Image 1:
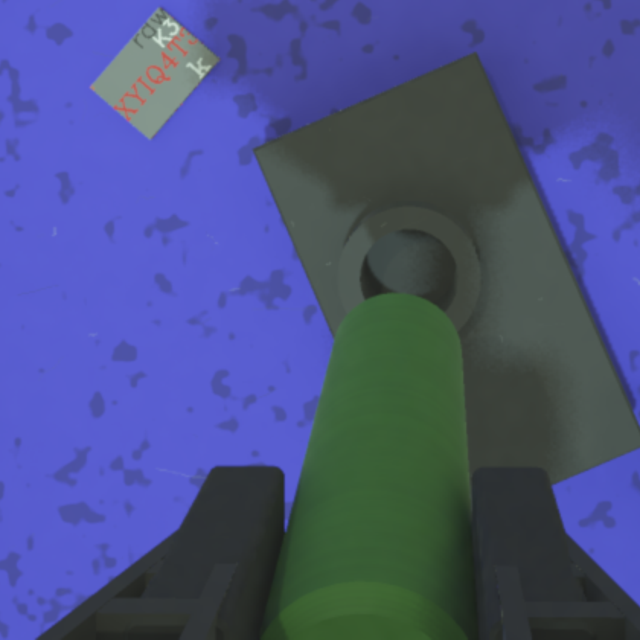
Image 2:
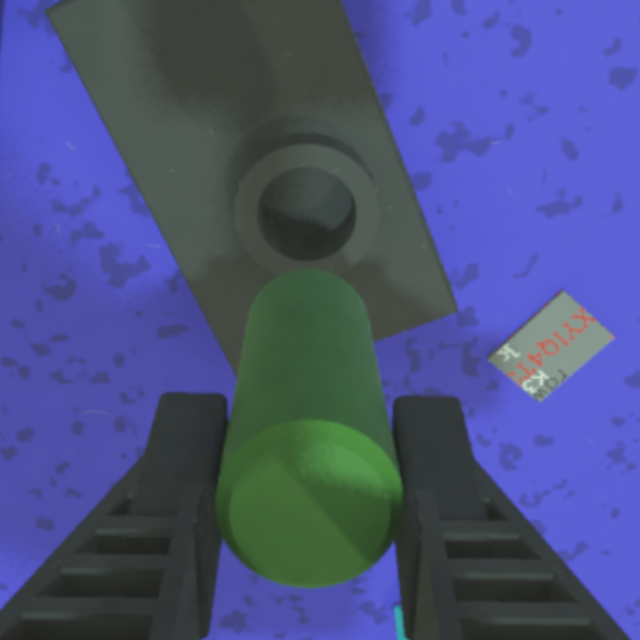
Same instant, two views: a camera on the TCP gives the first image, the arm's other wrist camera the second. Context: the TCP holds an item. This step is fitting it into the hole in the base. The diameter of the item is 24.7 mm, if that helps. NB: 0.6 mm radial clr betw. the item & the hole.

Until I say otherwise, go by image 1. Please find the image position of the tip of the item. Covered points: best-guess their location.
x=397, y=349

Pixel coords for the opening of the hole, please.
x=409, y=278

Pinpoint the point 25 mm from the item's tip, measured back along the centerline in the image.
x=390, y=422

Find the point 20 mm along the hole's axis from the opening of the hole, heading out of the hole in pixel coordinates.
x=406, y=299

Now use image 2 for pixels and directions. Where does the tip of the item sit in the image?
x=308, y=324

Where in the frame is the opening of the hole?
x=306, y=215

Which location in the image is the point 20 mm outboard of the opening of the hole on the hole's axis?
x=306, y=244

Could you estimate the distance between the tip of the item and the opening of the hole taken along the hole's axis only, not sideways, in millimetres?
60 mm

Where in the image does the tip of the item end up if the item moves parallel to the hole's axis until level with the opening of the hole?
x=309, y=219

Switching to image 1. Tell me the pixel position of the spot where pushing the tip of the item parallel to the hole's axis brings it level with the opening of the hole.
x=406, y=273

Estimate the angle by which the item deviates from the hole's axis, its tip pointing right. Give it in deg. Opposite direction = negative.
0

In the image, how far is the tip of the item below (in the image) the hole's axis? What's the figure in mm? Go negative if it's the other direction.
-1

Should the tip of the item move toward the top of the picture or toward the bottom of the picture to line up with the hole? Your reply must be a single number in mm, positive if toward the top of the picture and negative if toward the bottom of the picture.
-1

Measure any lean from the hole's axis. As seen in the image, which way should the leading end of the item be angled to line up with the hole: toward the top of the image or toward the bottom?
bottom

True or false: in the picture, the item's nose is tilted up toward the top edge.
True

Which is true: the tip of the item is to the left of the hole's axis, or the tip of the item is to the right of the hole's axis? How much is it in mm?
left, 1 mm

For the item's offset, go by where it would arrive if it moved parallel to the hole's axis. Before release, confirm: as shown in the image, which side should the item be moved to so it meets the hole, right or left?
Right

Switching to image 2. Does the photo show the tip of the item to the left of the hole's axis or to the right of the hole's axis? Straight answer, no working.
right

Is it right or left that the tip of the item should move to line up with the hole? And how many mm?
left, 1 mm
